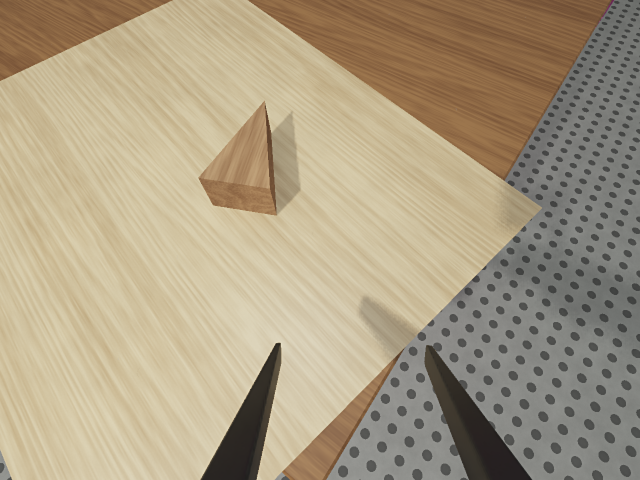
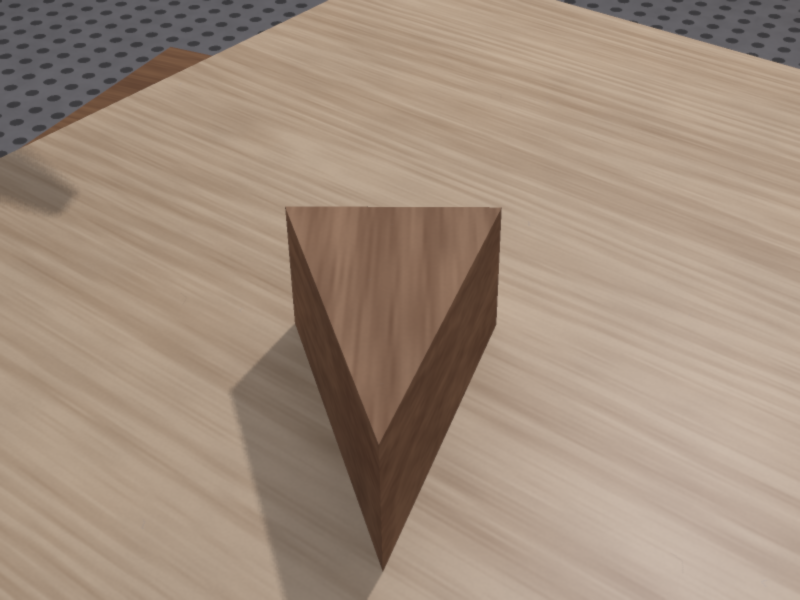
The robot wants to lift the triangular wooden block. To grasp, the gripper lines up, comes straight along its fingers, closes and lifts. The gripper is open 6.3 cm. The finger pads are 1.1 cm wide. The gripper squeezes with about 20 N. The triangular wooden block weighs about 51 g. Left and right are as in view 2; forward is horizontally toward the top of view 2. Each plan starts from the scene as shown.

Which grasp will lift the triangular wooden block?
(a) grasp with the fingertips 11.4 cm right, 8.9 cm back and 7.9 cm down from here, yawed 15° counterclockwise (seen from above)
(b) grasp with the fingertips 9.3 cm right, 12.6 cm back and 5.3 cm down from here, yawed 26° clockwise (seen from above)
(b)

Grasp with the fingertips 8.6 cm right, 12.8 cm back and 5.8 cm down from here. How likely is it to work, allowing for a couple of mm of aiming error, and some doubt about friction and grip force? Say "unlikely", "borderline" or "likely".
unlikely

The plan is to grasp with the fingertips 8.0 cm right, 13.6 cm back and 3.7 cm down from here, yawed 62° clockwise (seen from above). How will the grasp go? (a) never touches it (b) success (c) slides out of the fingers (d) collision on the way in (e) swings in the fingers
a

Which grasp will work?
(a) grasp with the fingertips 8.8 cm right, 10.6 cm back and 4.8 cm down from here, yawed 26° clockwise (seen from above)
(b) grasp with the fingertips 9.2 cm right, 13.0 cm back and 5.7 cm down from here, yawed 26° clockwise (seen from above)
(b)

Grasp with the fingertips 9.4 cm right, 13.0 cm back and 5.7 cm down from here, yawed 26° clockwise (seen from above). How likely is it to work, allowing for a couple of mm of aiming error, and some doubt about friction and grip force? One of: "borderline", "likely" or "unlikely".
likely

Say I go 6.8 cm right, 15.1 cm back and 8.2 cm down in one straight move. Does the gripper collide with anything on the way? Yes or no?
Yes

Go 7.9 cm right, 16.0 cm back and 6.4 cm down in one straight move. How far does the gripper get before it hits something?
About 13.7 cm

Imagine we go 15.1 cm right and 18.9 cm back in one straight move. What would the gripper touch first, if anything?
Nothing
